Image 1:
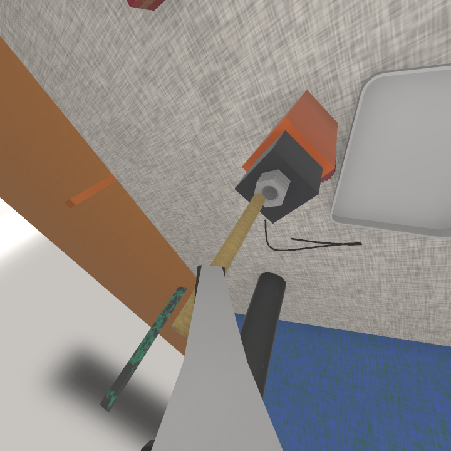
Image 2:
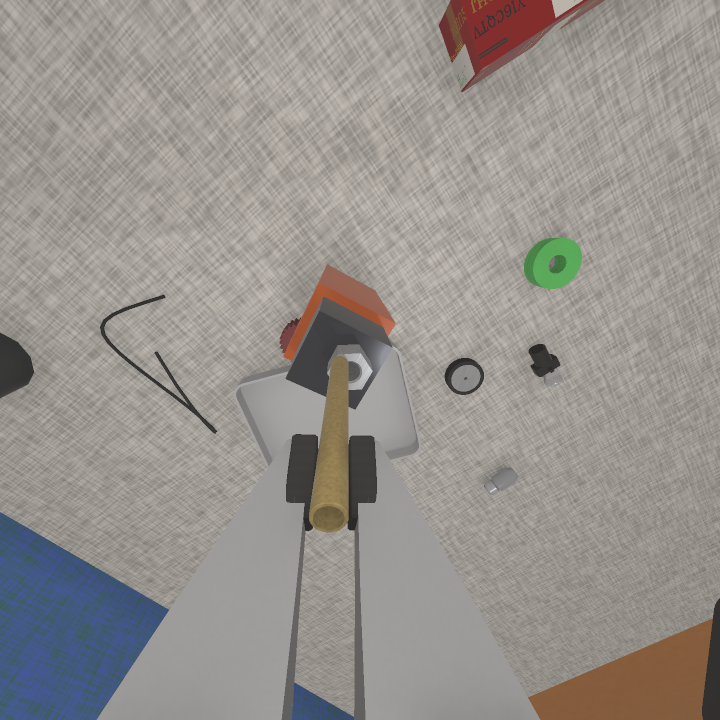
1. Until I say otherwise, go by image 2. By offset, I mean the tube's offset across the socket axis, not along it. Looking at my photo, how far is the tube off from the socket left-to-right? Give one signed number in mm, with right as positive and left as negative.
-4.4 mm
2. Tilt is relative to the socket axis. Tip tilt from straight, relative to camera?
2° away from the camera.
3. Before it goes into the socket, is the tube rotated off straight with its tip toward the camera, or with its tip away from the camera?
It's rotated with its tip away from the camera.
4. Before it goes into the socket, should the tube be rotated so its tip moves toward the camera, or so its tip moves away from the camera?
It should be rotated so its tip moves toward the camera.
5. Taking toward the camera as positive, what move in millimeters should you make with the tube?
-4.9 mm
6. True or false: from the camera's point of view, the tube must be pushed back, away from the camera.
True
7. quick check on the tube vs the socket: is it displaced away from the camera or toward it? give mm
toward the camera, 4.9 mm
